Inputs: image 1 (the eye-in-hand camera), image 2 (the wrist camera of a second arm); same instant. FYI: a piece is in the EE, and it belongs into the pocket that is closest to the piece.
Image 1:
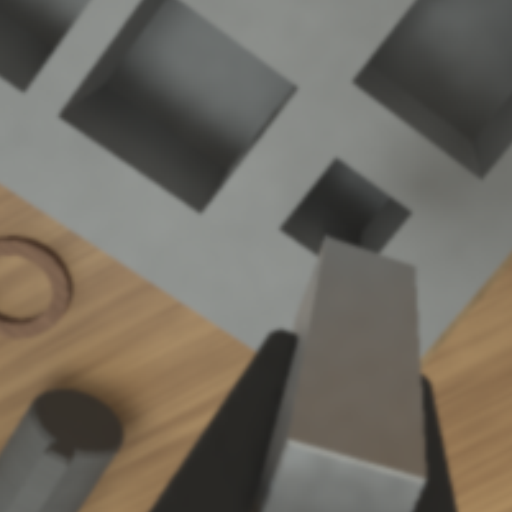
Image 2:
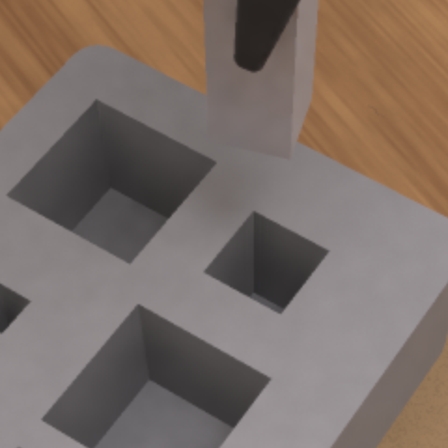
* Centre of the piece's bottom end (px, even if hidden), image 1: (355, 291)
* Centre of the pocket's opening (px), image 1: (345, 220)
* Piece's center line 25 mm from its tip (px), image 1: (349, 352)
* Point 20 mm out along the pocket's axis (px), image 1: (340, 251)
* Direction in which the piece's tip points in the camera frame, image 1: [-0.09, -0.28, 0.96]
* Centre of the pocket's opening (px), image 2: (266, 261)
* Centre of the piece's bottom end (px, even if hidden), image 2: (260, 120)
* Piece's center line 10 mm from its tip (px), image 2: (261, 86)
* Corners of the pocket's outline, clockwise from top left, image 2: (253, 210), (329, 250), (280, 314), (203, 272)
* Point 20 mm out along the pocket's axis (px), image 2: (267, 209)
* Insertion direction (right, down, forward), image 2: [-0.02, 0.43, 0.90]
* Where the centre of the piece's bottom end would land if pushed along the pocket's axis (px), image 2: (259, 247)
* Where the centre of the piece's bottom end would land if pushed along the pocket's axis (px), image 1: (364, 215)
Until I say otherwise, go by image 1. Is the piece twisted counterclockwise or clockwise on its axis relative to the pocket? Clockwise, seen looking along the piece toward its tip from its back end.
Counterclockwise
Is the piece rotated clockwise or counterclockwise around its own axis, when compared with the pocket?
Counterclockwise
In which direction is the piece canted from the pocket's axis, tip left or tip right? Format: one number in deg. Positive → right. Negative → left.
-1
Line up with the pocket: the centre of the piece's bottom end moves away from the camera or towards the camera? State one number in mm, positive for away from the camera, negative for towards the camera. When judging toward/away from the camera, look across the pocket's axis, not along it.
2
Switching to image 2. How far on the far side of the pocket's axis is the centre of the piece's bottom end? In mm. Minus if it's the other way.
4
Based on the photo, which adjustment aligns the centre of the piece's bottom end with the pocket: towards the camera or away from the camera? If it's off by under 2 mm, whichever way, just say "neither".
Towards
